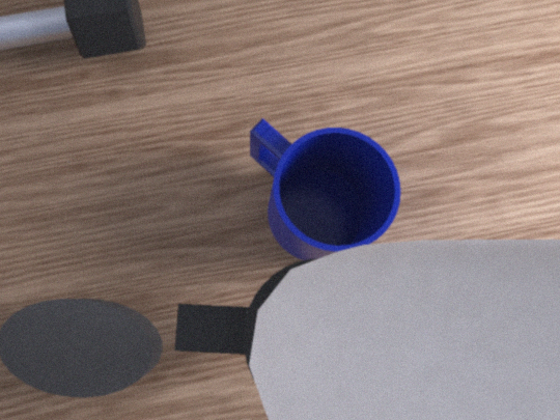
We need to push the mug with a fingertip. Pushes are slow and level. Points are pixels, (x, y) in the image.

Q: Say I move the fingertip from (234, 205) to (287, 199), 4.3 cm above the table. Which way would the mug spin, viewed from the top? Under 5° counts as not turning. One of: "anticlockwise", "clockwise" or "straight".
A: straight
